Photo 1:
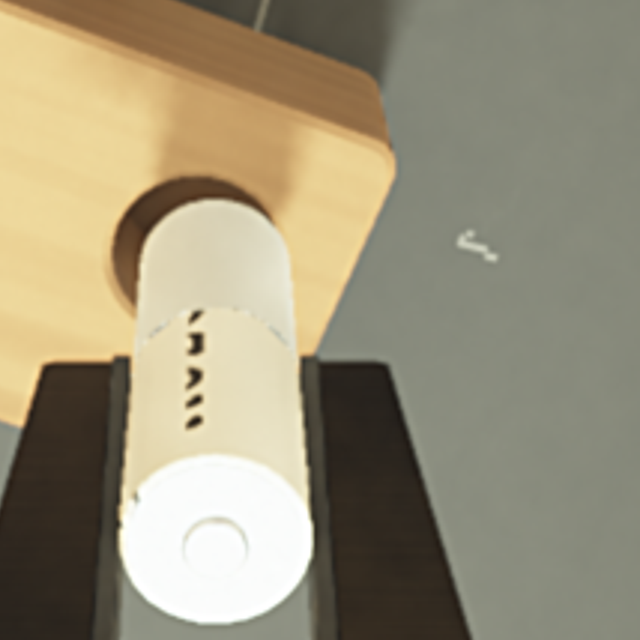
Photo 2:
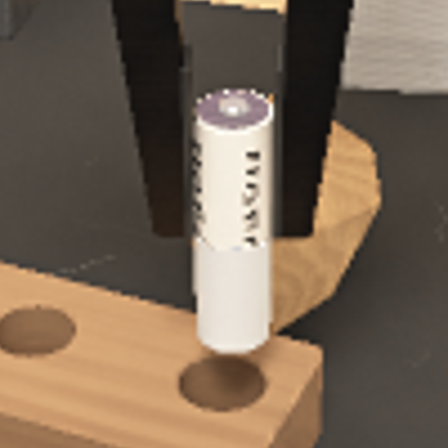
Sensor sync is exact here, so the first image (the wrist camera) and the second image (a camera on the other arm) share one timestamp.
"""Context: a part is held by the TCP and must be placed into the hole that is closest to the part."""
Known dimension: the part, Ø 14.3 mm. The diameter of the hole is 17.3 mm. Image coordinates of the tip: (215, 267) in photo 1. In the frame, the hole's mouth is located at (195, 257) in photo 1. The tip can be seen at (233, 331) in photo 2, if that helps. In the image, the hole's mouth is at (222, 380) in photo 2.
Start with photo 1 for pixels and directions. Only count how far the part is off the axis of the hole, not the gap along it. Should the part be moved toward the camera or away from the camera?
away from the camera
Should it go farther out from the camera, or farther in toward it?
Farther out from the camera, 3.4 mm.
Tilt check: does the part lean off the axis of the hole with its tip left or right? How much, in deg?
0°
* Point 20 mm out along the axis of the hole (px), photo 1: (193, 345)
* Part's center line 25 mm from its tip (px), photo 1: (215, 387)
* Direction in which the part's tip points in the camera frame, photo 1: [0.00, -0.38, 0.93]
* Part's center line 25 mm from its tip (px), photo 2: (233, 225)
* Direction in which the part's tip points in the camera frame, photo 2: [0.04, 0.75, 0.66]
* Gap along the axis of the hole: 9.8 mm
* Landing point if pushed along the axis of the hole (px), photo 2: (232, 369)
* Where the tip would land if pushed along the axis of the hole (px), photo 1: (215, 227)
